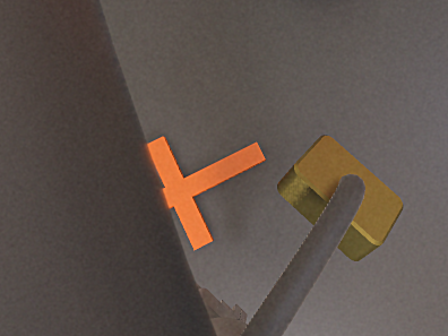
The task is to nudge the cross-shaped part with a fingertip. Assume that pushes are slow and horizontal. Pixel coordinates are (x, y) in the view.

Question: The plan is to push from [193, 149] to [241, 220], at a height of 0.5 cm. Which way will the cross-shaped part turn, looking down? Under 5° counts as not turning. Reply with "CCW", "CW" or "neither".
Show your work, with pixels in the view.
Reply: In the view, it goes mostly down.
The center of mass is at [179, 192].
The push's line passes right of the center of mass.
Pushing down, right of the center of mass, turns it clockwise.
Answer: CW
